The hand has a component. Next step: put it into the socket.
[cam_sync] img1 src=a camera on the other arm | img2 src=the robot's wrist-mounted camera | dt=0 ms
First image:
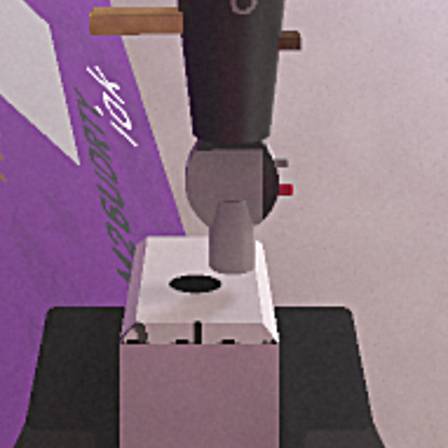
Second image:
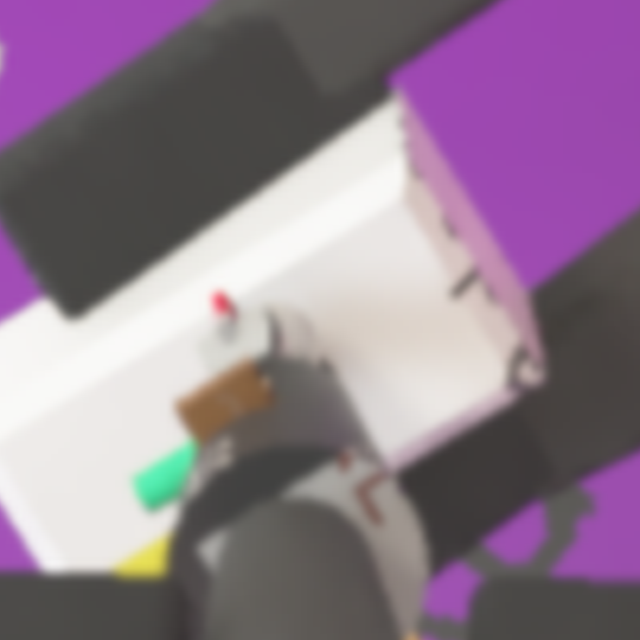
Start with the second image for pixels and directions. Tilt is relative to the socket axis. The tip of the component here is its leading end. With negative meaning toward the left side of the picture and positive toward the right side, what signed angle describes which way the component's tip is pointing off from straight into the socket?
-2.1°

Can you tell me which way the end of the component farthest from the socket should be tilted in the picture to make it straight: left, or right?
Left

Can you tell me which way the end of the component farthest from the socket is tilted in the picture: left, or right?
Right

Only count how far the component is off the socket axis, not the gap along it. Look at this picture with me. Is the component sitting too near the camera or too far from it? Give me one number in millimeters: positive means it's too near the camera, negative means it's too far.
+3.9 mm

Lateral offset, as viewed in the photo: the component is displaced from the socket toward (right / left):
Left

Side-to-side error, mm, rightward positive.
-1.2 mm

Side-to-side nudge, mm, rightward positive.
1.2 mm
